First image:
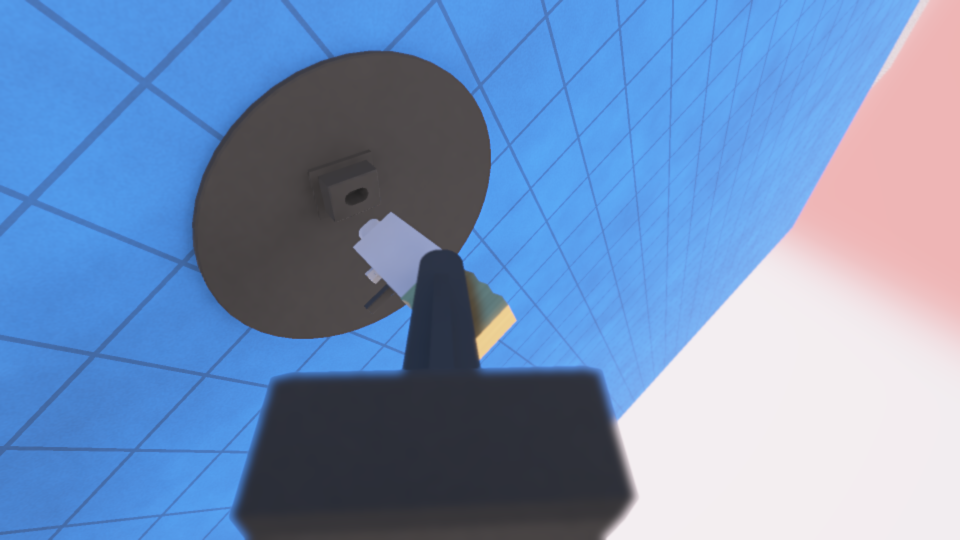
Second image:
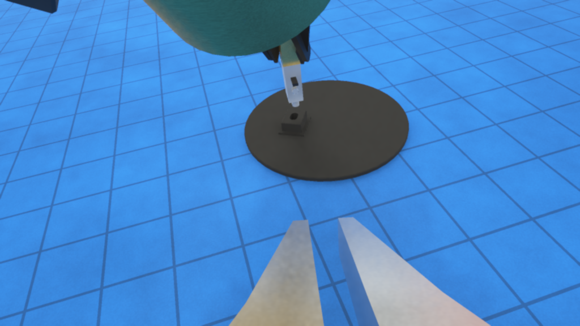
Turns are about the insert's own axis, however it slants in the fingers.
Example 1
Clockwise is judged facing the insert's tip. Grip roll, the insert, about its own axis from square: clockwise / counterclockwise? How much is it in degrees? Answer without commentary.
Clockwise, 24 degrees
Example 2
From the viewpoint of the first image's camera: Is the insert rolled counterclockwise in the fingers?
Yes
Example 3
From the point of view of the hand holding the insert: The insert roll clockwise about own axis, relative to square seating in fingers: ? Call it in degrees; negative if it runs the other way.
-24
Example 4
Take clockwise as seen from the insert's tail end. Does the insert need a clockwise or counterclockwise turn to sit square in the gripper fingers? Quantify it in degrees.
Clockwise, 24 degrees
